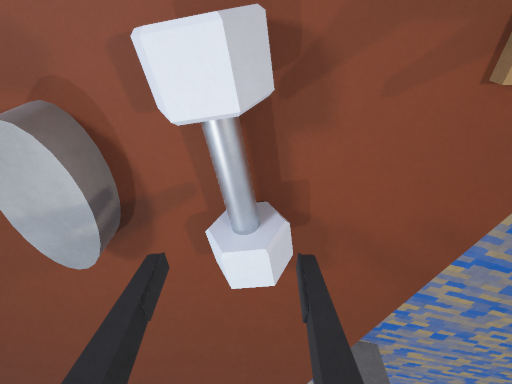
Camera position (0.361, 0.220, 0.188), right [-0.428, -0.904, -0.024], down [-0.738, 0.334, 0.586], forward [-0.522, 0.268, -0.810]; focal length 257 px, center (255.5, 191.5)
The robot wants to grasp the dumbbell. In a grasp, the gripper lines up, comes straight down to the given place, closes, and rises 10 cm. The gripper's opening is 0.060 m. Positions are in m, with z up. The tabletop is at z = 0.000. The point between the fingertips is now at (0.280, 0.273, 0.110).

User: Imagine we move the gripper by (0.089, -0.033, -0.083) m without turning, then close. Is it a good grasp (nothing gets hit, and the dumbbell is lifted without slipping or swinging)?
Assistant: No

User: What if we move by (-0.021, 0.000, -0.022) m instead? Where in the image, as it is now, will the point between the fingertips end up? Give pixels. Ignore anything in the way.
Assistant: (252, 252)

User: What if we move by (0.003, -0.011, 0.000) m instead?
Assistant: (250, 248)

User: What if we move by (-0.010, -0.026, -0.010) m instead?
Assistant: (289, 241)

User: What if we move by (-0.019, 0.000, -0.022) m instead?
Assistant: (251, 249)
